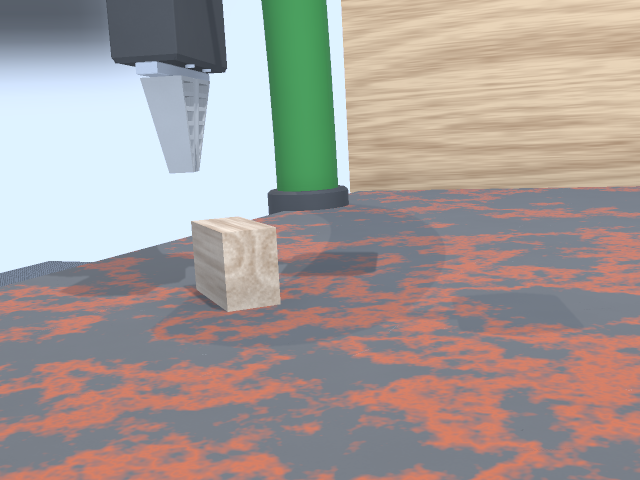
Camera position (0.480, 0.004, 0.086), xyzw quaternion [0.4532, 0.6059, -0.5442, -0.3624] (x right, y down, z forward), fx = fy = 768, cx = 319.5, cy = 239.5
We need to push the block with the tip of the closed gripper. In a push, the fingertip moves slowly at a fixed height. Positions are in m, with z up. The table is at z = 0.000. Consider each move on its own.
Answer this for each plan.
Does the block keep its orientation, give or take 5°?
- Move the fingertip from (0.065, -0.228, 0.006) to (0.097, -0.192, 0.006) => Yes
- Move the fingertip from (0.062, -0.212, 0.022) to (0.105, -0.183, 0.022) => Yes
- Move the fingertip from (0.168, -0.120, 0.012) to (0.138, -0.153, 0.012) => Yes
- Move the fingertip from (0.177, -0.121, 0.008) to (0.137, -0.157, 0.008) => Yes
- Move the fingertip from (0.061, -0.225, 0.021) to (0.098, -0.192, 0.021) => Yes
